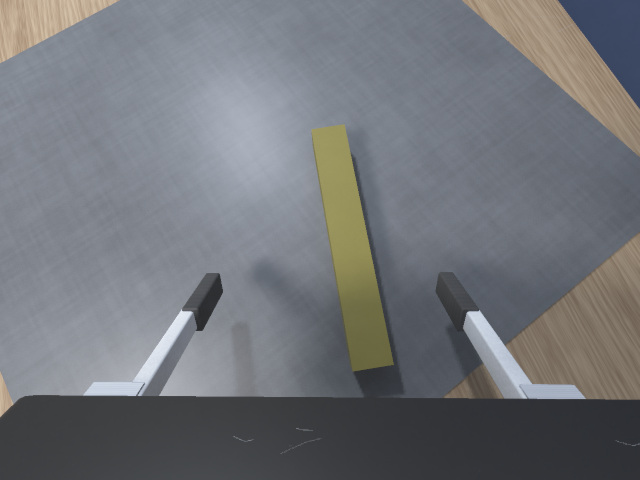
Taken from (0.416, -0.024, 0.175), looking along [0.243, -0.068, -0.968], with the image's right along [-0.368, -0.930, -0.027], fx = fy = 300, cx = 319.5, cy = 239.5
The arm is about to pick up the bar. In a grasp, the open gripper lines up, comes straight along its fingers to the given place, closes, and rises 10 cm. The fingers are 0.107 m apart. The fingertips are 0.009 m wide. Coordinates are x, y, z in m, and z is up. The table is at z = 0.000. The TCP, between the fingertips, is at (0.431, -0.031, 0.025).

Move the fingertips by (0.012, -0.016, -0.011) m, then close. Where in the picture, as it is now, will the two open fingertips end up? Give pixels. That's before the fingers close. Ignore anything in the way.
(249, 254) and (445, 253)

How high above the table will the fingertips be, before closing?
0.014 m

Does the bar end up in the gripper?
Yes.

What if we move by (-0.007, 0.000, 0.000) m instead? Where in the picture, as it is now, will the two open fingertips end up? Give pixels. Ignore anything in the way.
(226, 296) and (443, 295)

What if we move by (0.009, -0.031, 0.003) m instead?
(272, 243) and (485, 242)

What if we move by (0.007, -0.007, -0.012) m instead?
(237, 268) and (435, 268)

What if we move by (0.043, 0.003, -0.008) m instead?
(199, 214) and (390, 213)
